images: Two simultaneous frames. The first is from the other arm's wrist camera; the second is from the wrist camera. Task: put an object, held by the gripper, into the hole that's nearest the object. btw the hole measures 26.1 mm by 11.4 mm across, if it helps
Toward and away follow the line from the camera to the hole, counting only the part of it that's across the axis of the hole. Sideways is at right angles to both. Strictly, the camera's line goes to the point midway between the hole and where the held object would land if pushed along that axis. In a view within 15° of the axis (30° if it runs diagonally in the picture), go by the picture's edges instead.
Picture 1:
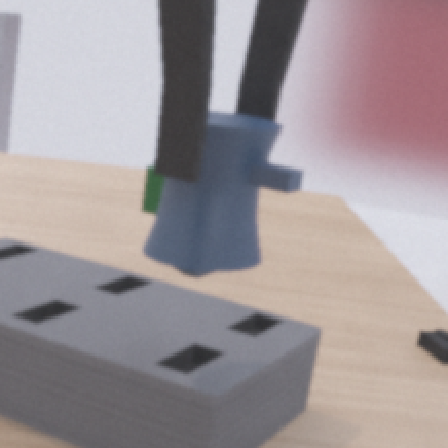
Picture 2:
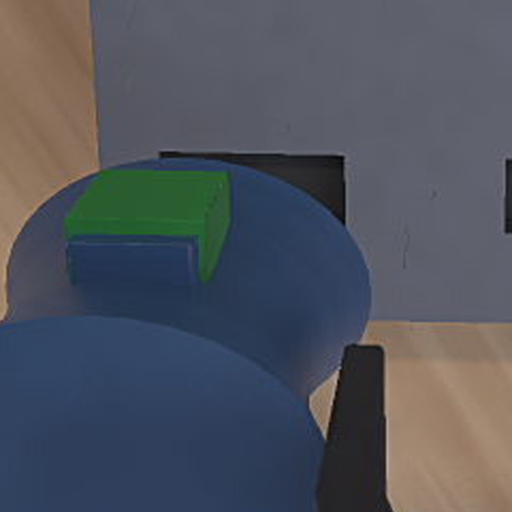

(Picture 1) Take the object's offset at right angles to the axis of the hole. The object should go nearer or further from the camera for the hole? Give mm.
Further, 1.9 mm.
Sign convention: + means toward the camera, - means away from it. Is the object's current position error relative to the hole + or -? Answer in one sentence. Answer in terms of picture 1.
The error is +.
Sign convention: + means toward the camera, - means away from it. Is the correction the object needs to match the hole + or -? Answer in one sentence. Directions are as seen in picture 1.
The correction is -.
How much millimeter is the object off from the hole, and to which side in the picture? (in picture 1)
1.2 mm to the left
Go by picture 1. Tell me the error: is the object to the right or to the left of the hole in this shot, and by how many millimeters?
To the left, 1.2 millimeters
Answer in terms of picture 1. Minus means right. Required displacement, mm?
-1.2 mm
